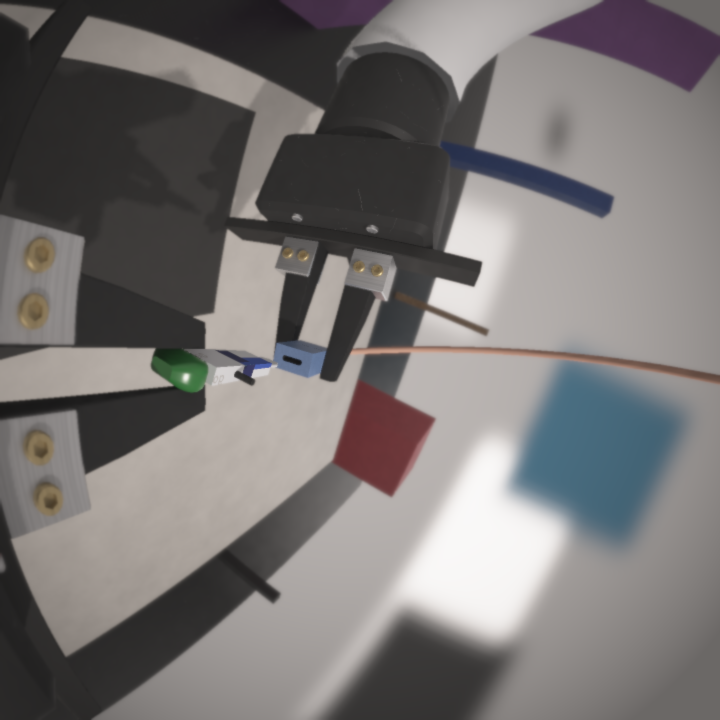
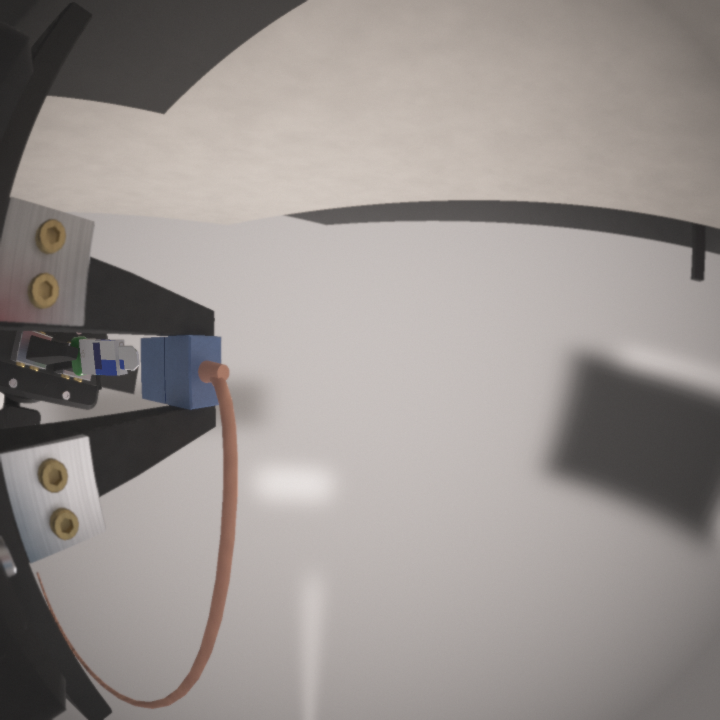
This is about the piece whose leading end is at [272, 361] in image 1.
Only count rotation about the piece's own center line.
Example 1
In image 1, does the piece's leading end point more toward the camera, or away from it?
away
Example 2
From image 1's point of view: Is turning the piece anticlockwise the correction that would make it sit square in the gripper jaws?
yes
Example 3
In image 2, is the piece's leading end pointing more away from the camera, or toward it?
toward
